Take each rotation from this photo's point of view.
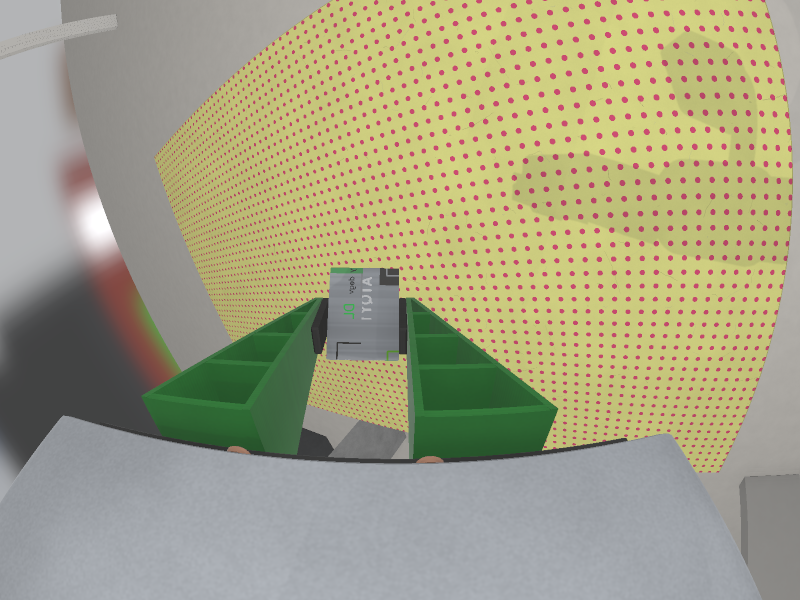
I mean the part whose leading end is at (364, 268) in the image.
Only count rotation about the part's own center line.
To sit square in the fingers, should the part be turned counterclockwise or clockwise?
Counterclockwise
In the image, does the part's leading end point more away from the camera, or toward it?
Away
